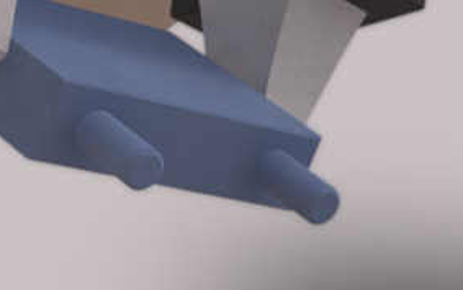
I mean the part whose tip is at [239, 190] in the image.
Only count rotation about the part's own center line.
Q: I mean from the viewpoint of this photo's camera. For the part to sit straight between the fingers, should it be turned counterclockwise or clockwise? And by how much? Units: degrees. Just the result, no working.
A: 10° clockwise

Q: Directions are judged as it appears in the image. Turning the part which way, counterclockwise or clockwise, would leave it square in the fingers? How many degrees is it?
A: 10° clockwise

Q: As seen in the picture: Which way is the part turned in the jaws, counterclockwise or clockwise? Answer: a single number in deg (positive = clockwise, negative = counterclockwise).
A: -10
